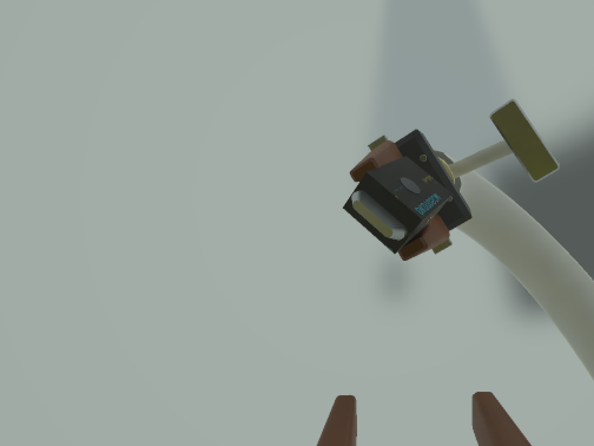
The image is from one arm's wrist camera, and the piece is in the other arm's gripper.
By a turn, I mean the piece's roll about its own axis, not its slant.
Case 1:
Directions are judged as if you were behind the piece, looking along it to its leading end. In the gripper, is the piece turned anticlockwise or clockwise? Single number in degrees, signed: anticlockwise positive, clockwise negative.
-20
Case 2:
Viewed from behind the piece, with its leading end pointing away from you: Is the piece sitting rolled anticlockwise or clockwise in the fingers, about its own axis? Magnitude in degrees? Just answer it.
20° clockwise
